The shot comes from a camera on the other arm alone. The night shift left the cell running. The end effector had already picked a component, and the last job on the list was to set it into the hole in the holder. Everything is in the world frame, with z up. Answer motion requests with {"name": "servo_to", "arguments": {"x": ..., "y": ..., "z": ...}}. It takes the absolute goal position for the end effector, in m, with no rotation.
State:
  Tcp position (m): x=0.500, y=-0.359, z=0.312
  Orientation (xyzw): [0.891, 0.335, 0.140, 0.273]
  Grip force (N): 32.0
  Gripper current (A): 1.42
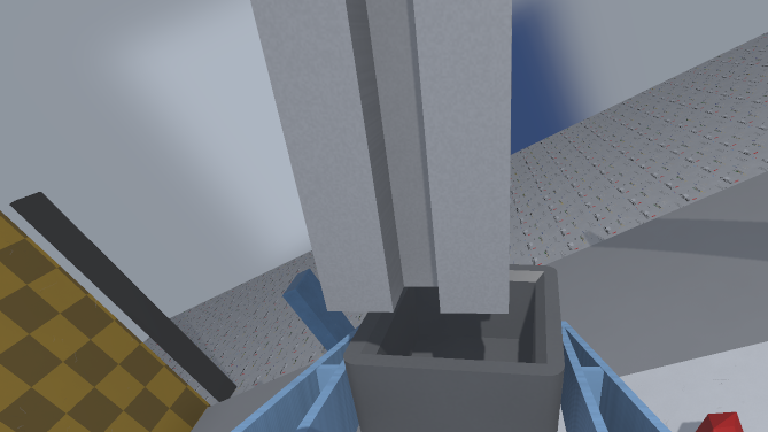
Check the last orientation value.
[0.891, 0.335, 0.140, 0.273]
